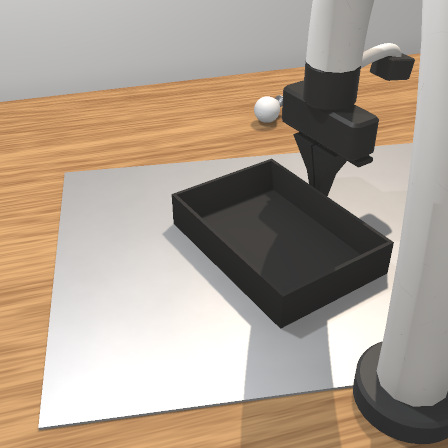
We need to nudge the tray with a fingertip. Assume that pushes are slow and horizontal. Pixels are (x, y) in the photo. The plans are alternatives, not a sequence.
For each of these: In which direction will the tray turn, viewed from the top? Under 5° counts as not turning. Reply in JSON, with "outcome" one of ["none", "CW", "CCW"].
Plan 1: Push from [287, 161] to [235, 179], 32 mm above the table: {"outcome": "CCW"}
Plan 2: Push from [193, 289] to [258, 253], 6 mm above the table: {"outcome": "none"}
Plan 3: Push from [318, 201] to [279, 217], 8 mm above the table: {"outcome": "CCW"}
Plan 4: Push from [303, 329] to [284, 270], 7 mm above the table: {"outcome": "none"}
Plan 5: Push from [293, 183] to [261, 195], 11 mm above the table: {"outcome": "CCW"}
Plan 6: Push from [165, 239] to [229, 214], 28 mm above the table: {"outcome": "CW"}
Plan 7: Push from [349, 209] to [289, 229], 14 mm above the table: {"outcome": "none"}
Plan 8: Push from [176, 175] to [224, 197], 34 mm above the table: {"outcome": "none"}
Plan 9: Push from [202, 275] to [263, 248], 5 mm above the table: {"outcome": "none"}
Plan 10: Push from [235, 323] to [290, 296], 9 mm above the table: {"outcome": "CCW"}
